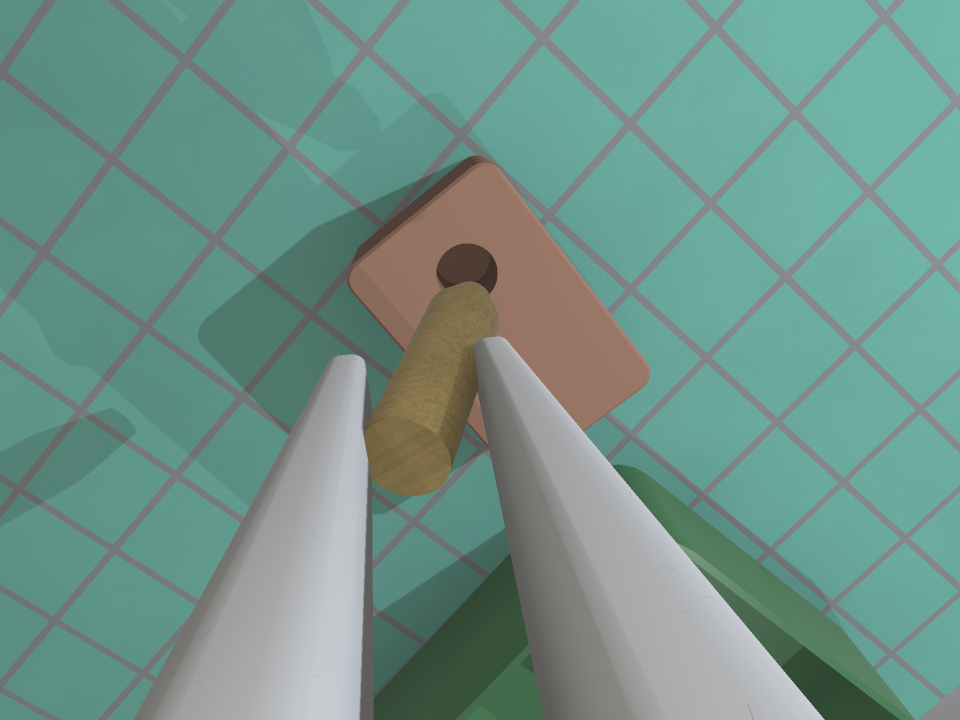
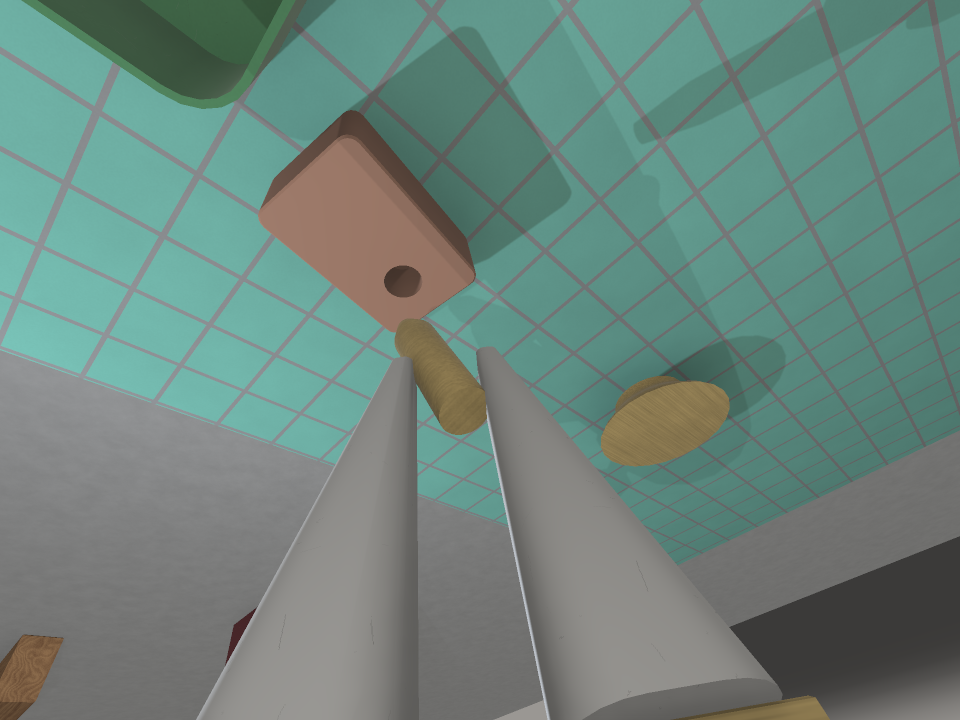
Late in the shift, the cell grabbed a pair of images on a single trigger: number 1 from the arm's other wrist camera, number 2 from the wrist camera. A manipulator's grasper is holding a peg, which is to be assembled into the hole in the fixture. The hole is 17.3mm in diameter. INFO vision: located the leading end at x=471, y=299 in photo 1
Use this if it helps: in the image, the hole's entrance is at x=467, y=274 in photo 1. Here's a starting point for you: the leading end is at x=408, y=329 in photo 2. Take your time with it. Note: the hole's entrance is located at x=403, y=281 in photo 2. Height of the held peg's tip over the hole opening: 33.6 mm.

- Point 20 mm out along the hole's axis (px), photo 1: x=471, y=289
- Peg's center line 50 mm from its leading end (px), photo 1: x=420, y=418
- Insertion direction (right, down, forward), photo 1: [-0.07, -0.31, 0.95]
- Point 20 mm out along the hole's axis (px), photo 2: x=404, y=307
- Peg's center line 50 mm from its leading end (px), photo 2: x=451, y=391
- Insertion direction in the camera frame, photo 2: [-0.15, -0.67, 0.72]
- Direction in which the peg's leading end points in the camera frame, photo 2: [-0.40, -0.45, 0.80]
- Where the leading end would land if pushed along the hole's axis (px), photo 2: x=405, y=283
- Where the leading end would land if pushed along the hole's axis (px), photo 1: x=463, y=271
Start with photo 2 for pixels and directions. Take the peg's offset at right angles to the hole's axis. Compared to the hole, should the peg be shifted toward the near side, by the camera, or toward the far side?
Toward the near side, 1 mm.
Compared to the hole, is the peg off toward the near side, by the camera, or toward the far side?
Toward the far side, 1 mm.
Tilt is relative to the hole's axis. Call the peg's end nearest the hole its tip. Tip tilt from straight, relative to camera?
14° away from the camera.
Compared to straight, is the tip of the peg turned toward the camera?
No
